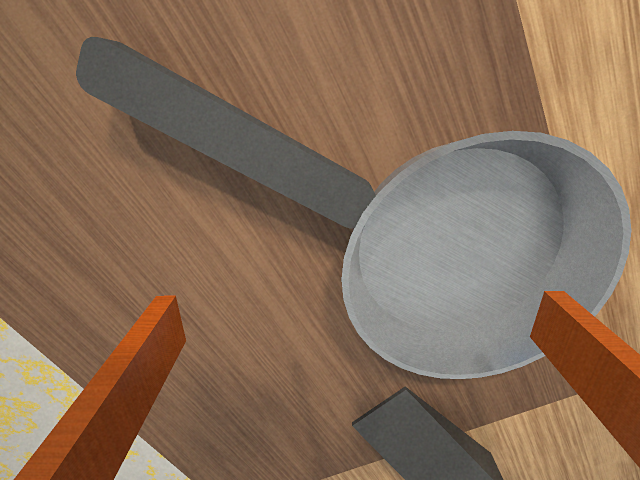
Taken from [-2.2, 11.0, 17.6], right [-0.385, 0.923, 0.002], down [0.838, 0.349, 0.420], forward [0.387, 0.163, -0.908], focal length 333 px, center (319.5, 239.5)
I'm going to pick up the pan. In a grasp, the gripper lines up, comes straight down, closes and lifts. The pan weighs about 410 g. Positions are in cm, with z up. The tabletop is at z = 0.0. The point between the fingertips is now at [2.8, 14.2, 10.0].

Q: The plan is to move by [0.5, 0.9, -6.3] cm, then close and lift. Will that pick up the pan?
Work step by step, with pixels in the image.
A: Open fingertips: [250, 244] and [463, 241]
Their height above the table: 3.8 cm
Way in: clear.
Between the pads: nothing. They close 0.5 cm short of it.
Answer: No.
